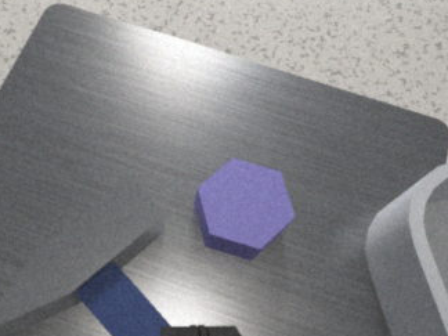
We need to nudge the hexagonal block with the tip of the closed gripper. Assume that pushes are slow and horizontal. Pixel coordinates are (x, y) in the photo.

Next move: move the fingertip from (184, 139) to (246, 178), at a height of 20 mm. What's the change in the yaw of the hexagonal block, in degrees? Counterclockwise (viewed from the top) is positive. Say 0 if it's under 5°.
-31
